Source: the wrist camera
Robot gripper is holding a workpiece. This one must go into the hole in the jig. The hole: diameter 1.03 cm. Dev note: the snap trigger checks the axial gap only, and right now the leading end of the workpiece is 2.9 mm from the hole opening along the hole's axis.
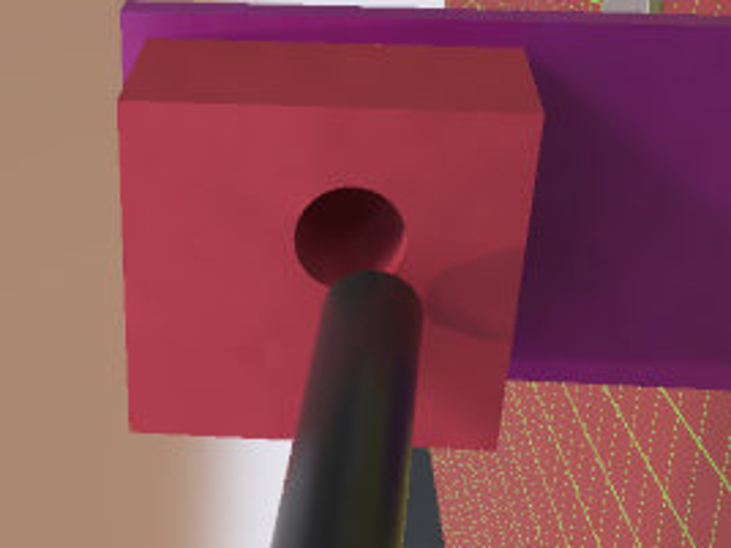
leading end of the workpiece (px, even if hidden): (372, 309)
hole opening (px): (349, 240)
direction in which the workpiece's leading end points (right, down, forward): [0.18, -0.59, 0.78]
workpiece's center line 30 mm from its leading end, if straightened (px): (373, 491)
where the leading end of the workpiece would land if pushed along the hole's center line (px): (372, 296)

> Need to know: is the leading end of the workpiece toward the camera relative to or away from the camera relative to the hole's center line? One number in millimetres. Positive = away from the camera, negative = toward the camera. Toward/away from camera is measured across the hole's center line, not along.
5.7

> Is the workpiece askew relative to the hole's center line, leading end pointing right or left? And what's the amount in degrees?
right, 4°

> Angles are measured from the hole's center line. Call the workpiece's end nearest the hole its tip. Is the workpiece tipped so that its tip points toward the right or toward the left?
Its tip points toward the right.

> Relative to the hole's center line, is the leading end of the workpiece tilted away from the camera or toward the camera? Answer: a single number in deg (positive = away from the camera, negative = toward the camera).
-3
